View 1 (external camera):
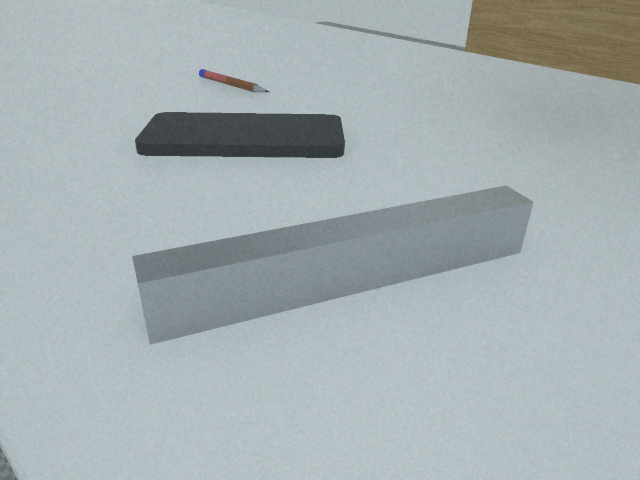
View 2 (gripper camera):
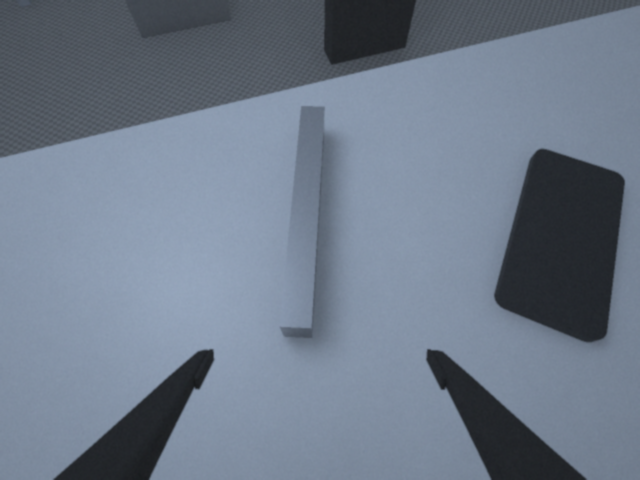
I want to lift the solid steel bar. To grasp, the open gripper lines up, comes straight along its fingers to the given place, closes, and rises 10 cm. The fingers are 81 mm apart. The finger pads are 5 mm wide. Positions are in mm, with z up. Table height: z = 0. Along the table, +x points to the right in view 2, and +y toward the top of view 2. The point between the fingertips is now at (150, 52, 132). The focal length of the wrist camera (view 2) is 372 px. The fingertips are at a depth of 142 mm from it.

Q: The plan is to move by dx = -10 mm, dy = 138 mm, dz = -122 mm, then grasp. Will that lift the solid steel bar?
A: Yes
